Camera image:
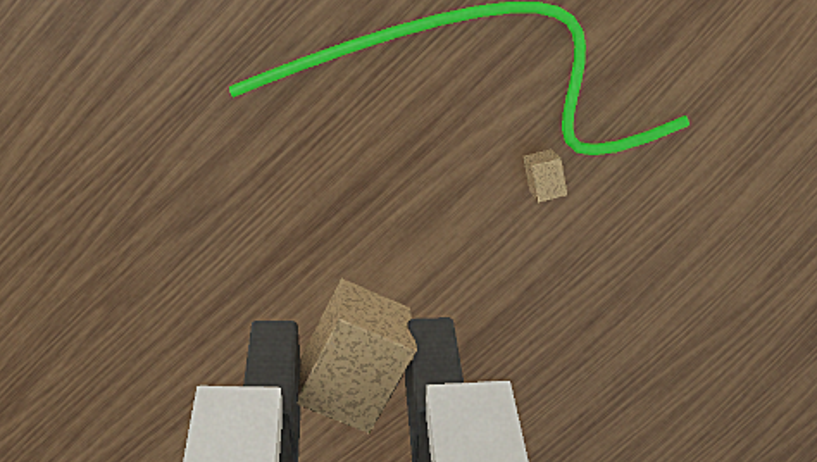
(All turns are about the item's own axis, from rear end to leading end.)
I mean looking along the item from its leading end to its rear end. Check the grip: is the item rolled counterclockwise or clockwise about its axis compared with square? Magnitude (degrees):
26 degrees counterclockwise

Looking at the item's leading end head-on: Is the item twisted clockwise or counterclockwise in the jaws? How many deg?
26 degrees counterclockwise

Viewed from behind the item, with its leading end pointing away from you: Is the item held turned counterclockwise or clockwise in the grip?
Clockwise

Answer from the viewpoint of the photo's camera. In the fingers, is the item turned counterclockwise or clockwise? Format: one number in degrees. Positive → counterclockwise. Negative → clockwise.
-26
